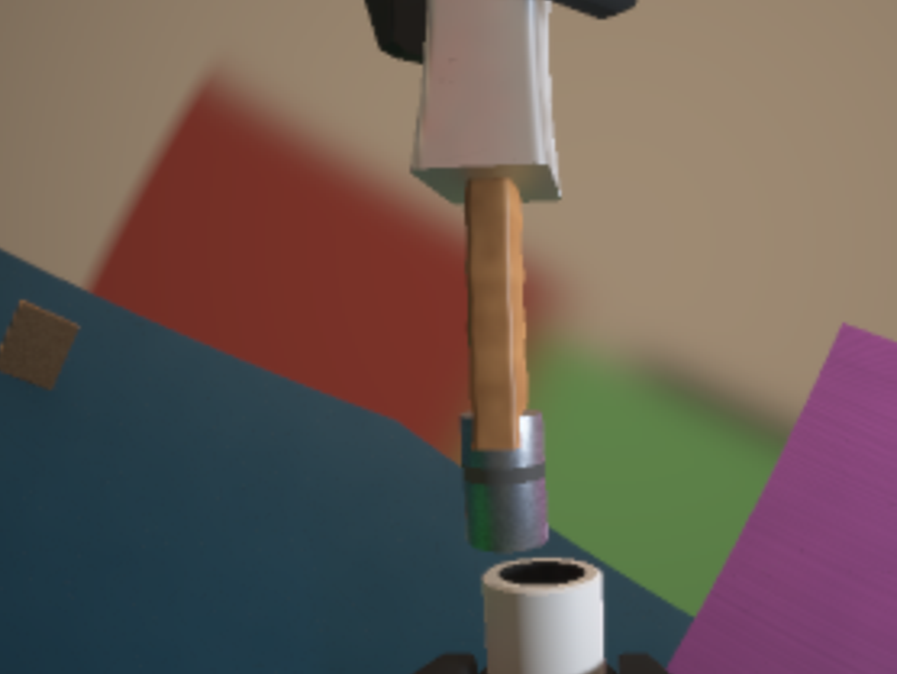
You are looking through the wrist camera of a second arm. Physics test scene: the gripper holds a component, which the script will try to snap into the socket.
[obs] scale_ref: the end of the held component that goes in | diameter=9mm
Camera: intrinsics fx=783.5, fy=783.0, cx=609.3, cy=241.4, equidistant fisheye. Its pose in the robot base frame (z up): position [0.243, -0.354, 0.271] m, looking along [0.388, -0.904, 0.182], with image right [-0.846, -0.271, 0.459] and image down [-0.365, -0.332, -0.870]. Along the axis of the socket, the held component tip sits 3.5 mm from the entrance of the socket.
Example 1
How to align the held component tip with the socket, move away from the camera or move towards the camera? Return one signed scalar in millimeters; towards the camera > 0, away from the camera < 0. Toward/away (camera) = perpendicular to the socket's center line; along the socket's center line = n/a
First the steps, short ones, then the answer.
Tip at (507, 541), socket at (541, 572)
Gap along the axis ≈ 3.5 mm
Pushed straight in, it lands at (509, 571)
Its miss has a component of 2.5 px away from the camera
Scale that way ≈ 2.52 px/mm
Offset = 2.5 / 2.52 = 1.0 mm
So: 1.0
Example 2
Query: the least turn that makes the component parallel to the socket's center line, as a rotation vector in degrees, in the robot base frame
[2, 0, -1]
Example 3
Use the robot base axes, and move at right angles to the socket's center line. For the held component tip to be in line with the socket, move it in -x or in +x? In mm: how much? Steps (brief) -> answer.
Move right ≈ 3.6 mm, along [-0.79, -0.37, 0.49]
Move away from the camera ≈ -1.0 mm, along [0.43, -0.90, 0.01]
x: 3.6 × -0.79 + -1.0 × 0.43 = -3.3 mm
So: -x, 3.3 mm
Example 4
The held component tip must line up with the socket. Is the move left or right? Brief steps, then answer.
Tip at (507, 541), socket at (541, 572)
Gap along the axis ≈ 3.5 mm
Pushed straight in, it lands at (509, 571)
Its miss has a component of 32.5 px left
Scale that way ≈ 9.05 px/mm
Offset = 32.5 / 9.05 = 3.6 mm
So: right
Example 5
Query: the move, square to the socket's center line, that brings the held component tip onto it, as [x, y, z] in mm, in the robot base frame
[-3.3, -0.4, 1.7]
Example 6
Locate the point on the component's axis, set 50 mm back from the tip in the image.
(493, 92)
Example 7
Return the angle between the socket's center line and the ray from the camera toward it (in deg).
73°
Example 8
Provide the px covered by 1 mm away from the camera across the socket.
2.6
